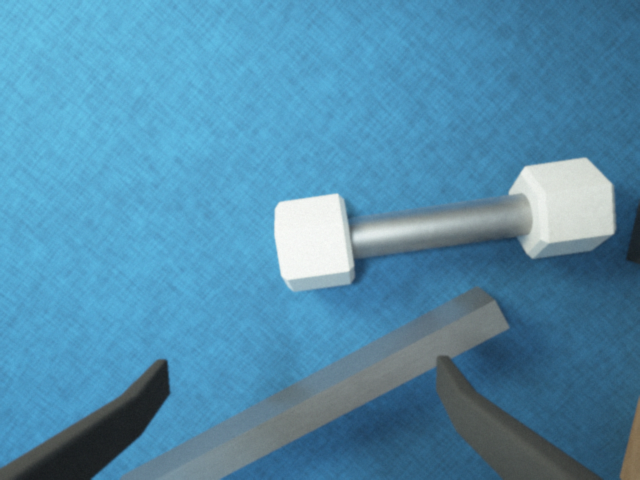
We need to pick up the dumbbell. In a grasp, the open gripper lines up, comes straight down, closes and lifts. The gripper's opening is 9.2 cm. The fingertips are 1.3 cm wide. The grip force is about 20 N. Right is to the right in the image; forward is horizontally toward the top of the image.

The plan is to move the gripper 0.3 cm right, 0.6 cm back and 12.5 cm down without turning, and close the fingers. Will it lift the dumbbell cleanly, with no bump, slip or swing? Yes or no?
No

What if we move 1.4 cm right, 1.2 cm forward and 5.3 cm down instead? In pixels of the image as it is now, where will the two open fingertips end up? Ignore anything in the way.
(236, 300) and (441, 297)

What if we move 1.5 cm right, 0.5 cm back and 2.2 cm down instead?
(226, 365) and (462, 362)
